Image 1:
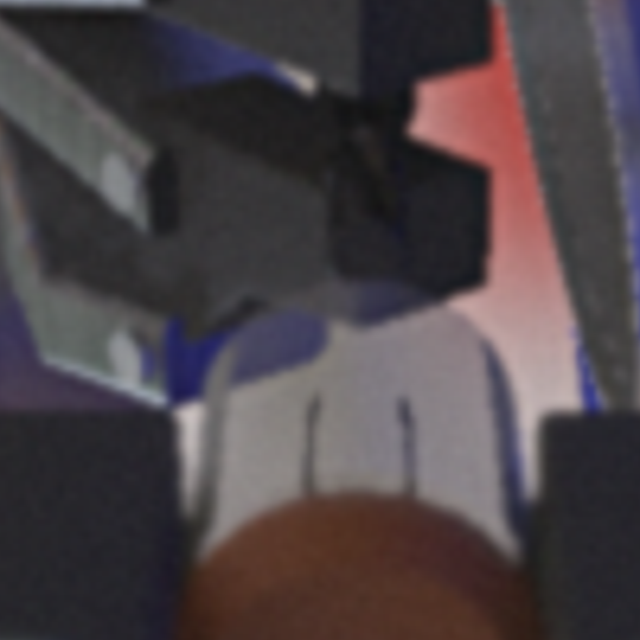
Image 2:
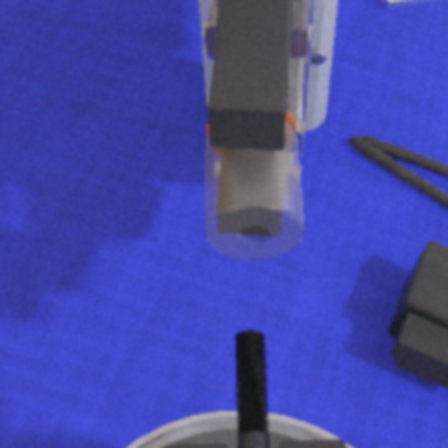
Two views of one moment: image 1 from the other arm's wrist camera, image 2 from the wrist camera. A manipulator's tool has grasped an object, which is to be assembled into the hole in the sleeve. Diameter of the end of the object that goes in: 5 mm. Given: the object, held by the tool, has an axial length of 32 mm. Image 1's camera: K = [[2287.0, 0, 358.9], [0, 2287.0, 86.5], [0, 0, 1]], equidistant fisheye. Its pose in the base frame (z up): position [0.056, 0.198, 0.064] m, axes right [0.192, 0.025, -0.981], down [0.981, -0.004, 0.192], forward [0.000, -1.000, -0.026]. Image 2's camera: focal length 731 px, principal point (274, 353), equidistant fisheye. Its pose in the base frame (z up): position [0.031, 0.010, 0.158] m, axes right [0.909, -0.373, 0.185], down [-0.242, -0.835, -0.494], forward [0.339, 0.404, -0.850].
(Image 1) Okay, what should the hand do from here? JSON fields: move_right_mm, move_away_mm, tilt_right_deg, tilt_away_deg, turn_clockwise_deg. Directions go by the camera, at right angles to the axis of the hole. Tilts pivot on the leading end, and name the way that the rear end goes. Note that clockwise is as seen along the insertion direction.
{"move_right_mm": -0.4, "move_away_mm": 1.4, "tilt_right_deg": 0, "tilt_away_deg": 0, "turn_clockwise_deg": 0}
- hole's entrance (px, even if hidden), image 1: (359, 420)
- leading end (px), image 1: (366, 257)
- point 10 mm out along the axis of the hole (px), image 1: (359, 340)
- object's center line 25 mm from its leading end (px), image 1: (365, 117)
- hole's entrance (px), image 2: (255, 235)
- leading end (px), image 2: (249, 335)
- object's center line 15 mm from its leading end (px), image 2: (253, 426)
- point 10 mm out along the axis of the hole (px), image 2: (256, 286)
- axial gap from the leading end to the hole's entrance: 19 mm
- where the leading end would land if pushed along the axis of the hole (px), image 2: (246, 236)
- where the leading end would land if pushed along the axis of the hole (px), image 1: (367, 397)
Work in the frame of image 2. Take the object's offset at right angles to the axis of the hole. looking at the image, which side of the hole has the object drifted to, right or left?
left
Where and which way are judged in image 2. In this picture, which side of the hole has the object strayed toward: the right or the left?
It has strayed toward the left.
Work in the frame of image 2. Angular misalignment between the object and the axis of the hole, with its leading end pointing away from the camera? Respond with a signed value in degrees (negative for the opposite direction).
0
